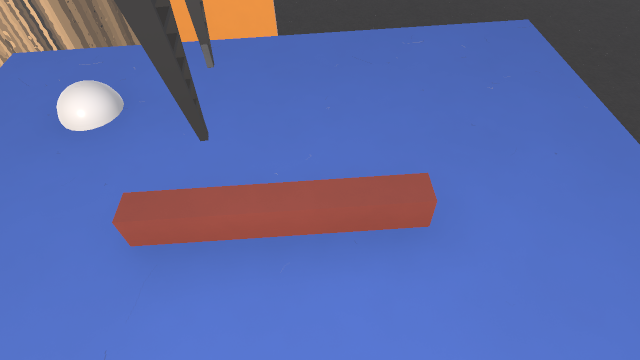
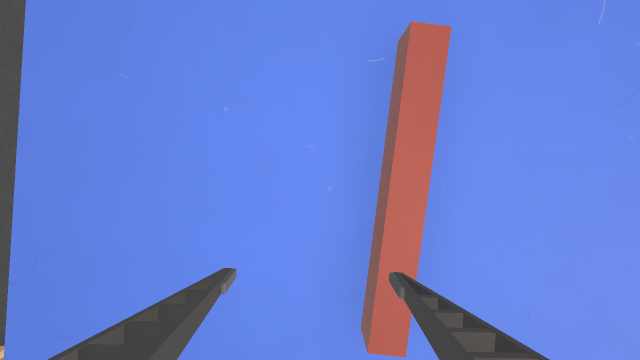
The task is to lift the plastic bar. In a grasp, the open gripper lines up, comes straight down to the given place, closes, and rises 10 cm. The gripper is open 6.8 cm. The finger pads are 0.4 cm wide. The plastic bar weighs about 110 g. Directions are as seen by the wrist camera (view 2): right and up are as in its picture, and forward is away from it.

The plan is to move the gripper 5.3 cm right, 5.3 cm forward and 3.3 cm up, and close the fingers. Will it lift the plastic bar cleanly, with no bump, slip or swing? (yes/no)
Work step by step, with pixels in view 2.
Open fingertips: (344, 193) and (452, 196)
Their height above the table: 1.2 cm
Way in: clear.
The fingers overlap it by 1.4 cm from their tips.
Width at the pads: 2.2 cm
Once gripped, the pads press on it about 5° from head-on.
Weight: about 110 g
Center of mass: (401, 192), 0.2 cm horizontally from the middle of where it's gripped
The pads can hold that.
Answer: yes

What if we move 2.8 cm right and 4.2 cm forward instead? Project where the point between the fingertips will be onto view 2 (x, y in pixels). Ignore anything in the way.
(361, 251)

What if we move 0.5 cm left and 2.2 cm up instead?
(302, 225)

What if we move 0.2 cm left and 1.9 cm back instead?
(307, 291)

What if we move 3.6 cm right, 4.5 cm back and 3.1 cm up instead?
(432, 218)

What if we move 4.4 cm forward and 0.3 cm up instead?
(314, 246)

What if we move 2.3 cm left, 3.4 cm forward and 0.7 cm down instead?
(274, 267)

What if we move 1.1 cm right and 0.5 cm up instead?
(337, 263)
